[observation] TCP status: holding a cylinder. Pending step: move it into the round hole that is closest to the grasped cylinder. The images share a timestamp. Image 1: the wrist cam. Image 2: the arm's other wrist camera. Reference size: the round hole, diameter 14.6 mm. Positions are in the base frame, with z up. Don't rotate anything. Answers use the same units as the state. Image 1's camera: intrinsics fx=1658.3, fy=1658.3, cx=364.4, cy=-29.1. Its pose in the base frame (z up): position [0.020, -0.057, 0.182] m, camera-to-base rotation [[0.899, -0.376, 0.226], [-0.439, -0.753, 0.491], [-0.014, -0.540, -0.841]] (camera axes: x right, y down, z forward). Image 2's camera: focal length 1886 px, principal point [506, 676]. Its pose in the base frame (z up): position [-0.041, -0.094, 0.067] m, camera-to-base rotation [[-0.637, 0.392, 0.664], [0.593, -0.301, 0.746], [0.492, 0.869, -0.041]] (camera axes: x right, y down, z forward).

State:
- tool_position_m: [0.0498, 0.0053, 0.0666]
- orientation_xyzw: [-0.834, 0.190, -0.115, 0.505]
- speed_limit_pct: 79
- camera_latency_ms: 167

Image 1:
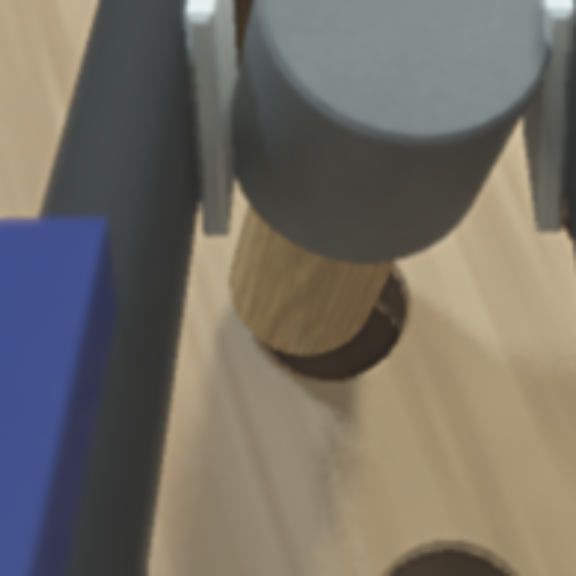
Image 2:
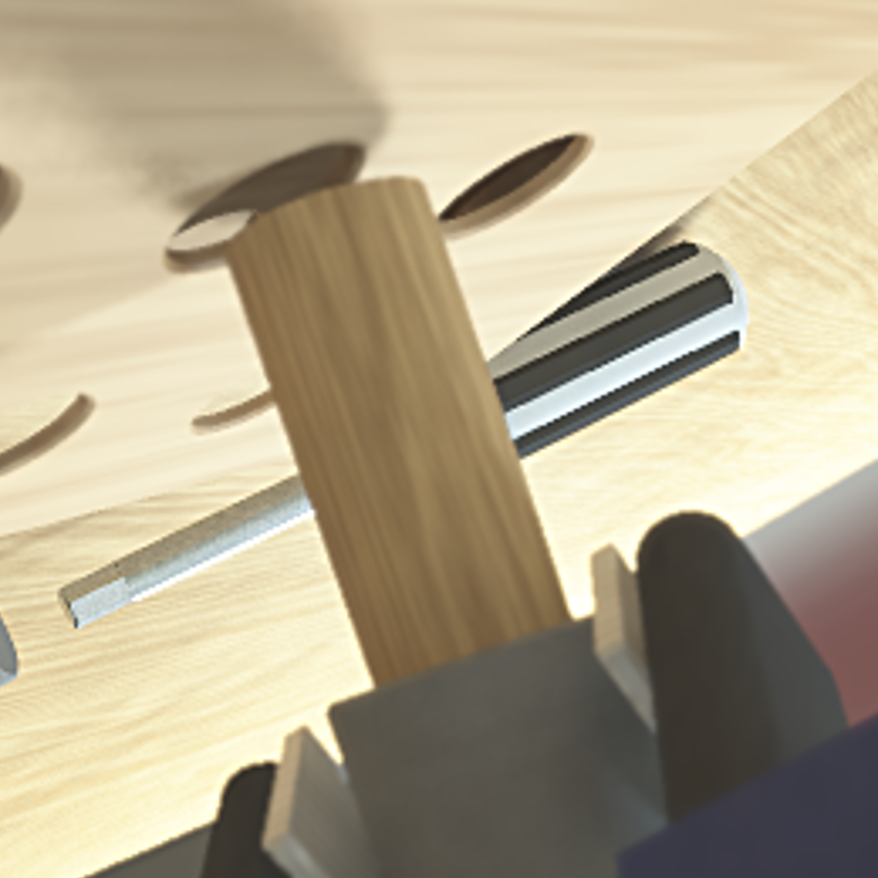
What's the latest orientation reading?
[-0.834, 0.190, -0.115, 0.505]
